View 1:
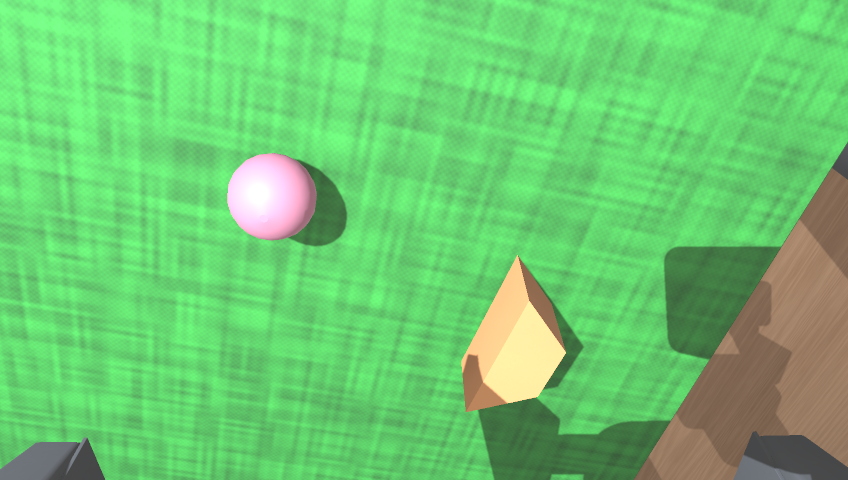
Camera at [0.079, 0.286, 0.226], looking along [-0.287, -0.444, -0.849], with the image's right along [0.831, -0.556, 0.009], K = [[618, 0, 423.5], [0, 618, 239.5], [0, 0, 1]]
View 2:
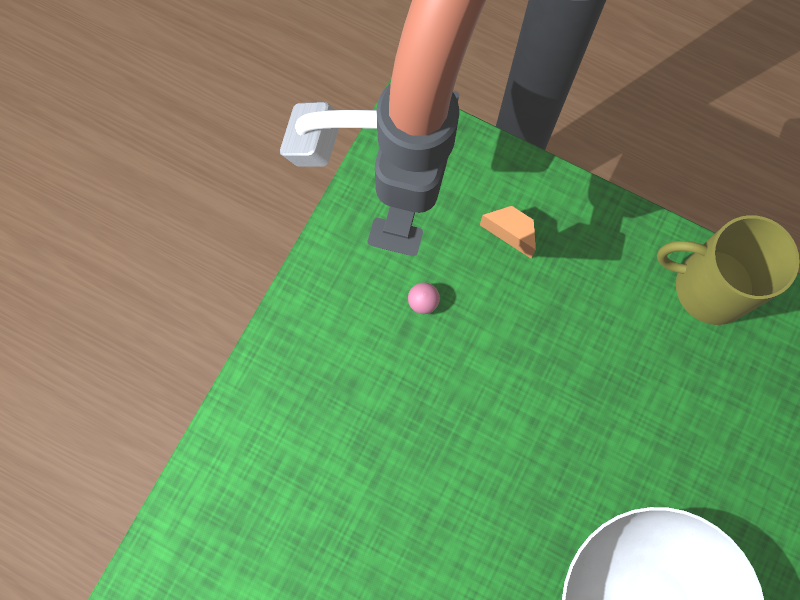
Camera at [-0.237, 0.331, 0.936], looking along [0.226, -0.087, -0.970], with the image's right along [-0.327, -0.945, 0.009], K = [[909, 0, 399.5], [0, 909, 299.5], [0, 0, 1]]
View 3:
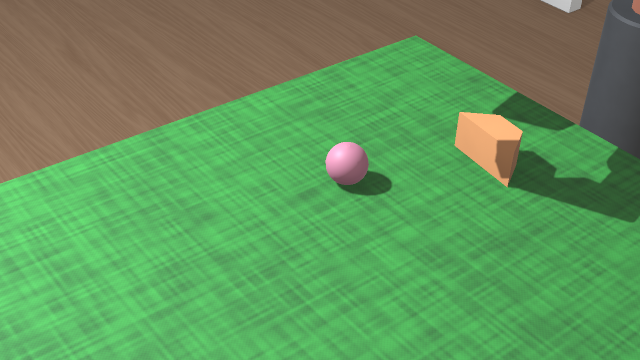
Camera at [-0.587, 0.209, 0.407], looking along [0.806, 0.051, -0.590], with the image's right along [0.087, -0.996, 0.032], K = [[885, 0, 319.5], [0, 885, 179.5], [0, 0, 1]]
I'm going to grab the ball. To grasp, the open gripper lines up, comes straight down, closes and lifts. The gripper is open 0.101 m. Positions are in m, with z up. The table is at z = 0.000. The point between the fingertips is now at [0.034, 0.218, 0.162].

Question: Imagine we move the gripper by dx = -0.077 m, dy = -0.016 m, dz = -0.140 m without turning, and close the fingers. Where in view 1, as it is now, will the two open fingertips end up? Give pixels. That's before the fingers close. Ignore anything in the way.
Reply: [154, 261] and [408, 259]

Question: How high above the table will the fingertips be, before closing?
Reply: 0.021 m

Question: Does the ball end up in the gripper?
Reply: No
